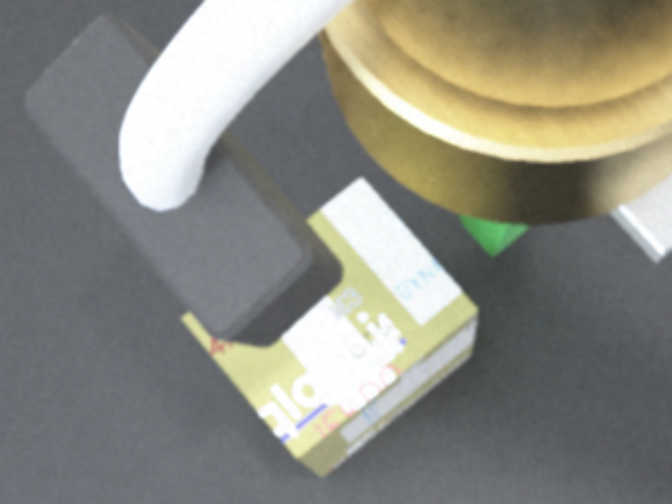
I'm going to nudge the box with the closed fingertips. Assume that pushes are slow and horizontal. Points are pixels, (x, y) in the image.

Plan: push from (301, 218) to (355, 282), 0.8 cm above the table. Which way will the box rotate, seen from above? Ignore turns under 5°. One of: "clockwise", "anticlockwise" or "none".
clockwise
